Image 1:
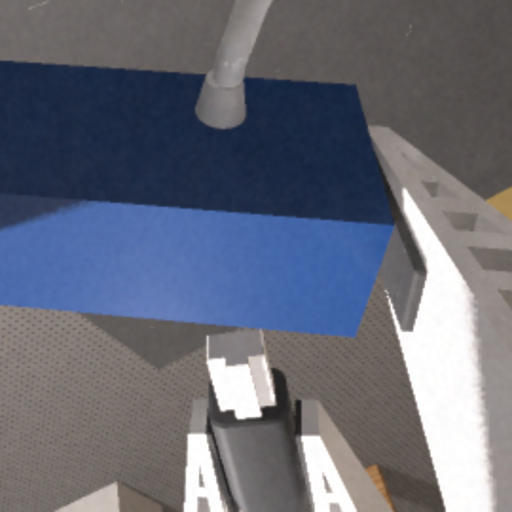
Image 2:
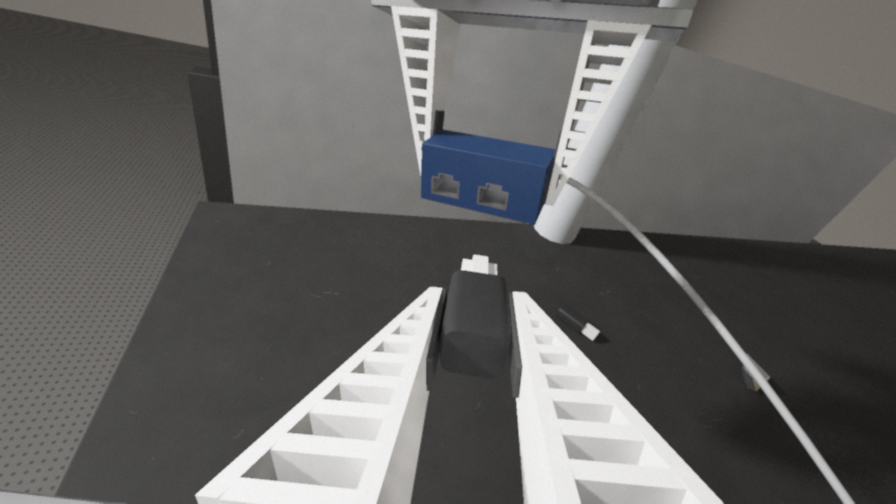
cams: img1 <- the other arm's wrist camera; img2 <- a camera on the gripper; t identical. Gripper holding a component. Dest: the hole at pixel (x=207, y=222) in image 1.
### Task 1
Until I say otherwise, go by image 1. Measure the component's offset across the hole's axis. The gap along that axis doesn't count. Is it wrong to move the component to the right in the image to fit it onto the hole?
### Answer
Yes
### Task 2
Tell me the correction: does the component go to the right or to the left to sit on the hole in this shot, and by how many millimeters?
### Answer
To the left, 8.1 millimeters
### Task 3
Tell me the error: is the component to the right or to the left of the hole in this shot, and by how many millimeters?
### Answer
To the right, 8.1 millimeters
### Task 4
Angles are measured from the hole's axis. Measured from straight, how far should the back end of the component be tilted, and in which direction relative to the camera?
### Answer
8°, away from the camera
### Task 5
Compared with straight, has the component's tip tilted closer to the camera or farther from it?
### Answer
Farther from the camera.
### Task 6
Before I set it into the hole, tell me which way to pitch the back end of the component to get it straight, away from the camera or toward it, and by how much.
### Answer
Away from the camera by 8°
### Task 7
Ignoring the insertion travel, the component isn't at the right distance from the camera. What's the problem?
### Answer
It's too far from the camera.
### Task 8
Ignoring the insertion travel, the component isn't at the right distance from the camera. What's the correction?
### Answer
Bring it closer to the camera.
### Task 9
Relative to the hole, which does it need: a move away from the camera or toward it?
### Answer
toward
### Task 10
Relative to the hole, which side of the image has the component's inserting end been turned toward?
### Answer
Left
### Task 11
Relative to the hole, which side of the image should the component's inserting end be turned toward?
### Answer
Right
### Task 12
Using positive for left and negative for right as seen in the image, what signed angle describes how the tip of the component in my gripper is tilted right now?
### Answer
17°
